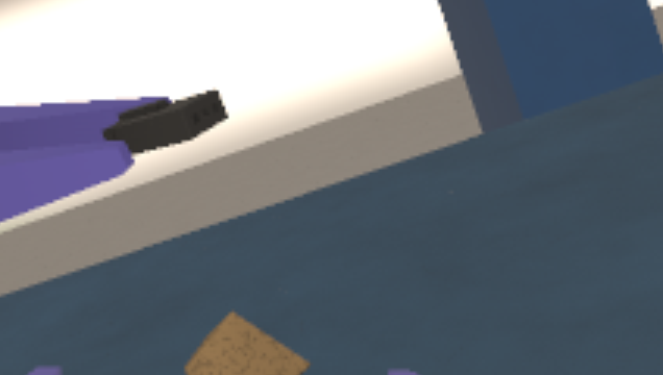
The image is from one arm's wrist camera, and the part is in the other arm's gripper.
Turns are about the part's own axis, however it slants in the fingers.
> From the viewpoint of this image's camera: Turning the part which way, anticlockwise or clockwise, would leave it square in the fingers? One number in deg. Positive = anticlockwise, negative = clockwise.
11

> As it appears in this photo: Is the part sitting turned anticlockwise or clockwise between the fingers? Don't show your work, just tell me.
Clockwise
